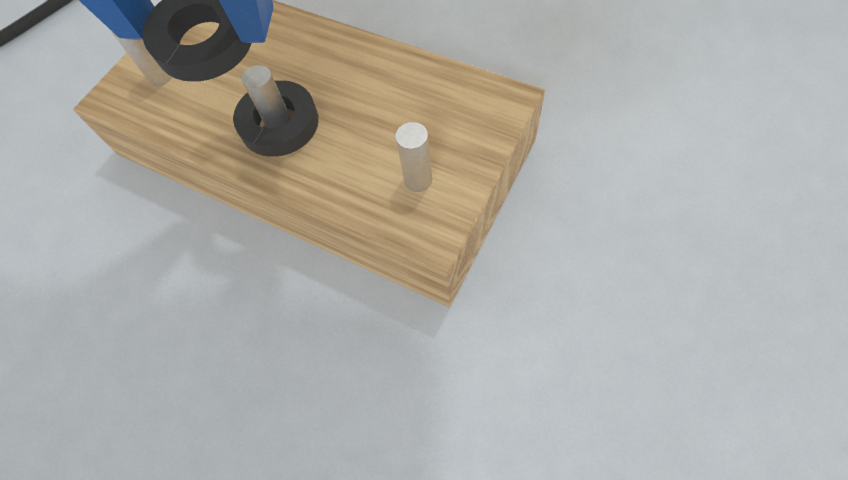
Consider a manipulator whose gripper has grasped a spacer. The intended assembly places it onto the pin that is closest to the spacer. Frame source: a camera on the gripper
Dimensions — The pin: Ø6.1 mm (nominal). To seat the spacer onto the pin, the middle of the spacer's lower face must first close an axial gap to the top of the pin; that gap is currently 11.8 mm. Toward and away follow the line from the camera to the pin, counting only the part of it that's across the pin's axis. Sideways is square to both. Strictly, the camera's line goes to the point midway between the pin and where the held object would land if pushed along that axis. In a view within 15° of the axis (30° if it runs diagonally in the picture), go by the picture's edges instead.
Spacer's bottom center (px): x=204, y=42
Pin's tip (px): x=256, y=76
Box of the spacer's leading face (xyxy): [155, 4, 253, 82]
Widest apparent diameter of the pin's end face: 30 px
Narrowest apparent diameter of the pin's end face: 21 px
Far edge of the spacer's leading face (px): x=188, y=10
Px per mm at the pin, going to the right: 4.9
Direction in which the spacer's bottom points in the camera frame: [0.07, 0.37, 0.92]
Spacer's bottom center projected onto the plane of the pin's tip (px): x=229, y=86

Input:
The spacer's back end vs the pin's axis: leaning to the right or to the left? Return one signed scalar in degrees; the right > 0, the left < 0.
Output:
-2

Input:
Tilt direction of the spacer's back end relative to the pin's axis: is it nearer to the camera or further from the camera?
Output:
Nearer

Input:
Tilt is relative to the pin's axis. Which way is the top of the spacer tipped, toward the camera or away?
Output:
toward
